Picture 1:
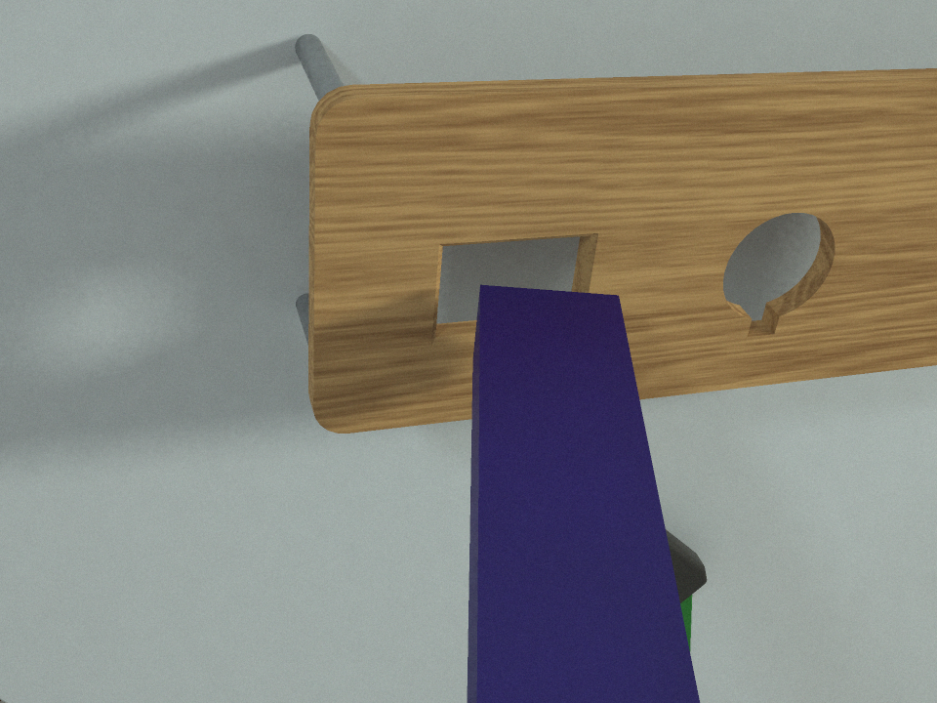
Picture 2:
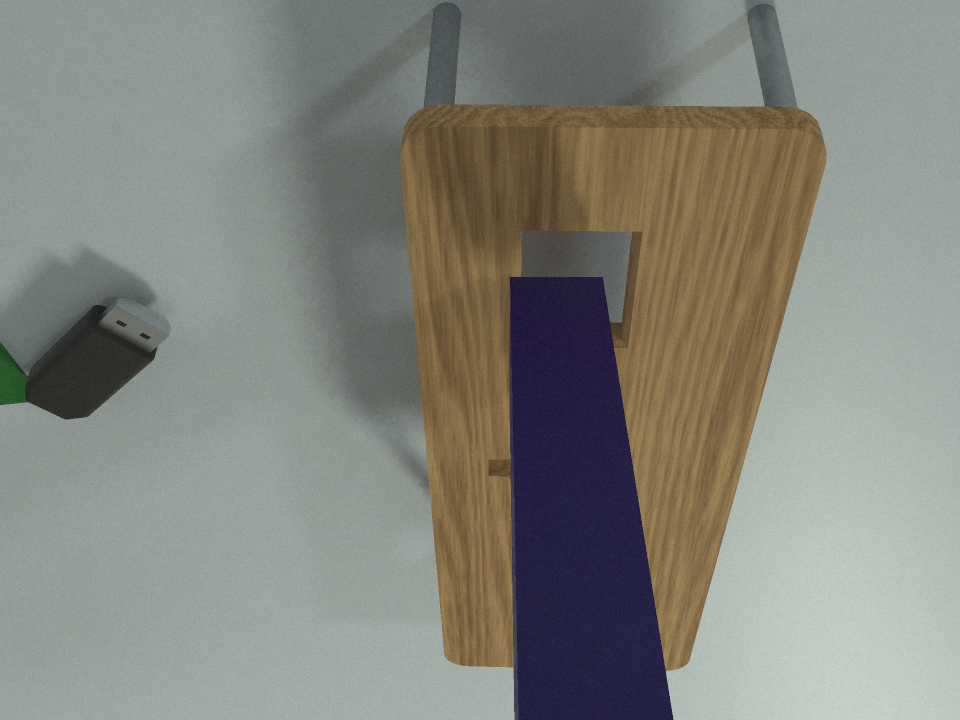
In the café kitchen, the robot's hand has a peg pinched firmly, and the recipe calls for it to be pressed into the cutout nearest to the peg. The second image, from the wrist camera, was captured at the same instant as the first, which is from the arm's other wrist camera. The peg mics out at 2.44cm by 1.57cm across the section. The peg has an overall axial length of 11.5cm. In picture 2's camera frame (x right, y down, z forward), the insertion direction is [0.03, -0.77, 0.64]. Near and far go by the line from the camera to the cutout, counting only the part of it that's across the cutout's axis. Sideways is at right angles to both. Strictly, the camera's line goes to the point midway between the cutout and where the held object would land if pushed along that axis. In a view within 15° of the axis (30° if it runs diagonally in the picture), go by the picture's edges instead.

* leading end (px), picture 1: (544, 328)
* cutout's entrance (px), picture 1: (514, 289)
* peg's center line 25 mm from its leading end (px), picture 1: (551, 409)
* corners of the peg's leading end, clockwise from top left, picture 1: (480, 284), (618, 295), (605, 369), (472, 359)
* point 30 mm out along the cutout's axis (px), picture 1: (573, 385)
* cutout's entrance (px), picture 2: (574, 292)
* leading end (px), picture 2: (554, 338)
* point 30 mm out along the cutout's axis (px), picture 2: (578, 428)
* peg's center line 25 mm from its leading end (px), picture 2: (561, 422)
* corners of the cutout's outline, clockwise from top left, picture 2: (521, 234), (636, 235), (622, 344), (520, 342)
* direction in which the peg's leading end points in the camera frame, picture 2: [0.01, -0.54, 0.84]
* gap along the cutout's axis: 7.9 mm
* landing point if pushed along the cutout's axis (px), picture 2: (554, 305)
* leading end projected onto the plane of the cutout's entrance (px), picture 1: (530, 304)
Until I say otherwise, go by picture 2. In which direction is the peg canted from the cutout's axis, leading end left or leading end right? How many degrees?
2° left
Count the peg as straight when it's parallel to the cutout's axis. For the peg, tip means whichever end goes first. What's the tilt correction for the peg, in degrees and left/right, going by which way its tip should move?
2° right
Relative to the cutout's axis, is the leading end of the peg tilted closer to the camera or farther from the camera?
farther
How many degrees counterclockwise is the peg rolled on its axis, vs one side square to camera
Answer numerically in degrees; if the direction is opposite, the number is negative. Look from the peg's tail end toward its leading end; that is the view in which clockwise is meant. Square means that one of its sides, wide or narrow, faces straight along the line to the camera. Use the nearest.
-5
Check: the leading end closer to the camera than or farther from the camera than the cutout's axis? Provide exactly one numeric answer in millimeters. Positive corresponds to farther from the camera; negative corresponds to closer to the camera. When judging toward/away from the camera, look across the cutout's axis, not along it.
3.3
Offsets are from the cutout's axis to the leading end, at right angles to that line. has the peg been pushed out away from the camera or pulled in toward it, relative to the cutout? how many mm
pushed out away from the camera, 3.3 mm
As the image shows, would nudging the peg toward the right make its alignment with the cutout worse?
No
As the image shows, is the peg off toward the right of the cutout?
No
